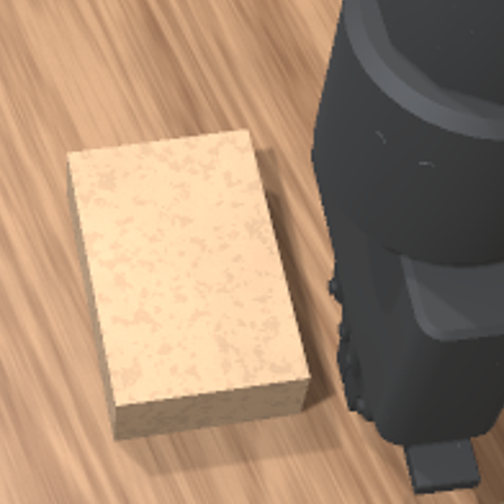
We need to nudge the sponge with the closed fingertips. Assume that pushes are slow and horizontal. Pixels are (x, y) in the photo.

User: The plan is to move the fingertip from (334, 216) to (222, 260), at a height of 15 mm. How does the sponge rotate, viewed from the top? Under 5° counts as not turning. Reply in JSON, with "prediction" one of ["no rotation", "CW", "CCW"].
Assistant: {"prediction": "no rotation"}
